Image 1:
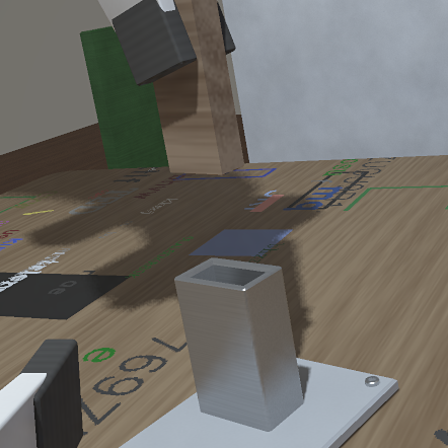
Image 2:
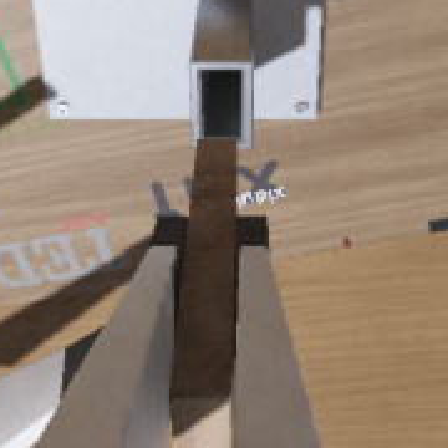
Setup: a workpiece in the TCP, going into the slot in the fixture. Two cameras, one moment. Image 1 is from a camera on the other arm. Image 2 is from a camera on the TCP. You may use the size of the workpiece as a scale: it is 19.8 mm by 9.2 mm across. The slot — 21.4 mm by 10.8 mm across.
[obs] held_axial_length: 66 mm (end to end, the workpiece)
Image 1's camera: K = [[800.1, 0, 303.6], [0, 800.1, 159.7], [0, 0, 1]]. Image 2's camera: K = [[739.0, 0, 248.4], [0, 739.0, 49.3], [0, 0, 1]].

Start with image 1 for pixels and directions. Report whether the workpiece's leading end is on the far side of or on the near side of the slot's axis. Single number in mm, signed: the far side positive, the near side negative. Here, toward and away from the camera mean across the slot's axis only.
0.7
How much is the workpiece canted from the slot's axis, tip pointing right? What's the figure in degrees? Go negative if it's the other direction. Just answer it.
0
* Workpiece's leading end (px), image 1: [207, 170]
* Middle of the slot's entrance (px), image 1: [227, 272]
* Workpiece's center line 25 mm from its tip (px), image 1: [191, 81]
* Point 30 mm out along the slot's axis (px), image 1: [208, 171]
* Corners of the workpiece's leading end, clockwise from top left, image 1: [170, 173], [193, 164], [244, 166], [222, 176]
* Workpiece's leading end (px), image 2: [218, 173]
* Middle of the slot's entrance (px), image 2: [221, 106]
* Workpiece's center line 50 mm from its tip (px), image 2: [207, 351]
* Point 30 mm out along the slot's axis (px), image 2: [217, 175]
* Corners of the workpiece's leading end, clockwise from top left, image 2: [197, 138], [237, 138], [238, 207], [199, 207]
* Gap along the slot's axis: 30.2 mm
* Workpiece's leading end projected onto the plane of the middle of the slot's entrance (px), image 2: [222, 104]
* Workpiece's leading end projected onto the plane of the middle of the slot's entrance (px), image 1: [225, 271]
